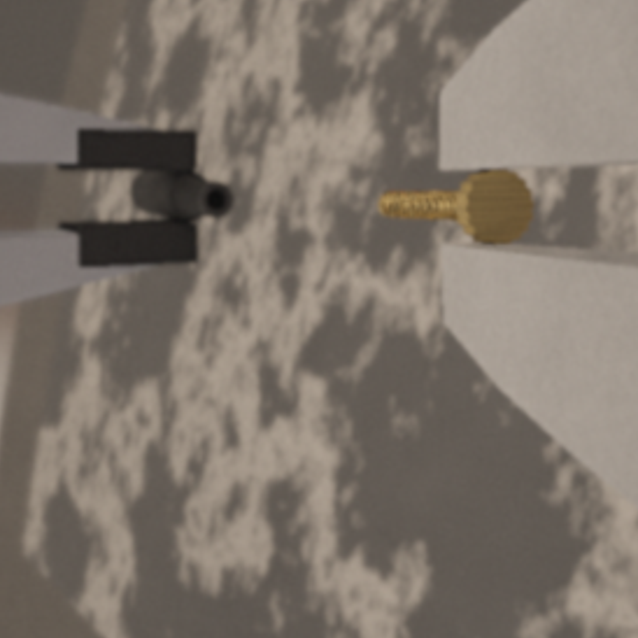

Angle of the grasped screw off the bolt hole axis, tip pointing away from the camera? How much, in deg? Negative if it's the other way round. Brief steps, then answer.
Tip at [389, 204]
20 mm back along its center line: [473, 206]
If it were straight, that would be at [477, 211]
The difference has a component of 4.8 px nearer to the camera
At about 9.16 px/mm, that's 4.8 / 9.16 = 0.5 mm
Its back end leans asin(0.5 / 20) = 1° that way, so its tip points further from the camera
So: +1

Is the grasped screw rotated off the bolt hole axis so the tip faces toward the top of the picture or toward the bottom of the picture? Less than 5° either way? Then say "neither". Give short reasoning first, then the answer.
Tip at [389, 204]
20 mm back along its center line: [473, 206]
If it were straight, that would be at [477, 211]
The difference has a component of 5.0 px toward the top of the picture
At about 10.49 px/mm, that's 5.0 / 10.49 = 0.5 mm
Its back end leans asin(0.5 / 20) = 1° that way, so its tip points toward the bottom of the picture
So: neither
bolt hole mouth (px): [216, 199]
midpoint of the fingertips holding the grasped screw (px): [458, 206]
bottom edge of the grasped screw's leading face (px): [388, 217]
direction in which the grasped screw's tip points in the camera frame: [-0.52, 0.02, 0.86]
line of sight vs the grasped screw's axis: 23°
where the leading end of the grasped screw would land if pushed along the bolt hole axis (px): [217, 189]
